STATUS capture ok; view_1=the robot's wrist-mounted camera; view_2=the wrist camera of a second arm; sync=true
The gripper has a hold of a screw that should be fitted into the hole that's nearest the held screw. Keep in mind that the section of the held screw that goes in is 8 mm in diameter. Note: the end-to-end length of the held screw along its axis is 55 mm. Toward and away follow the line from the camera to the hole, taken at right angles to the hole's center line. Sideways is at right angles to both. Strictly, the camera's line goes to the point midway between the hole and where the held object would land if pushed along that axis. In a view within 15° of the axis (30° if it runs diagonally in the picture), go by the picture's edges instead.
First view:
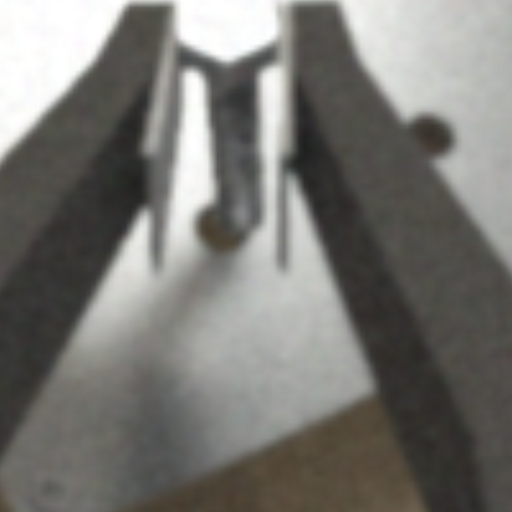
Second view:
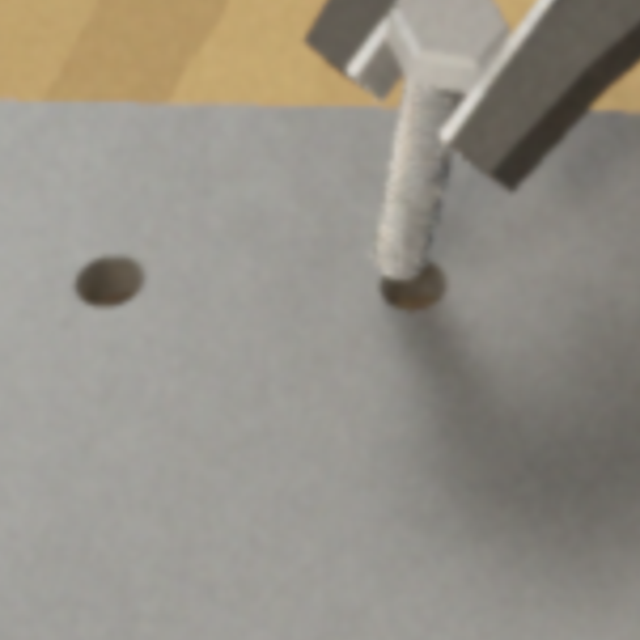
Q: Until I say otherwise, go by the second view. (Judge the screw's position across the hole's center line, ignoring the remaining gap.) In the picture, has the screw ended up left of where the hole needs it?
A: Yes

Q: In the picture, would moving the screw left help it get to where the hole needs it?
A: No

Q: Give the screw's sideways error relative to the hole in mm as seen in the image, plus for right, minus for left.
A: -1.3 mm

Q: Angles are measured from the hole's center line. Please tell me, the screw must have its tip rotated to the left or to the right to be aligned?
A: To the right.

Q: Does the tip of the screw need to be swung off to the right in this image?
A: Yes.

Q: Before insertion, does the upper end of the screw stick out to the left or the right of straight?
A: right

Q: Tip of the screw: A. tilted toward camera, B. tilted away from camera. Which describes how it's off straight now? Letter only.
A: B

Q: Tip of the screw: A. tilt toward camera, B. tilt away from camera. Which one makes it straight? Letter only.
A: A

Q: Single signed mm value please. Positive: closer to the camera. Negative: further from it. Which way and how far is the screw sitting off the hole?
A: -1.2

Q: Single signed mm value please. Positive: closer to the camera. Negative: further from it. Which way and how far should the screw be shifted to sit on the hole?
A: 1.2

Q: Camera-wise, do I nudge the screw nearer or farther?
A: nearer
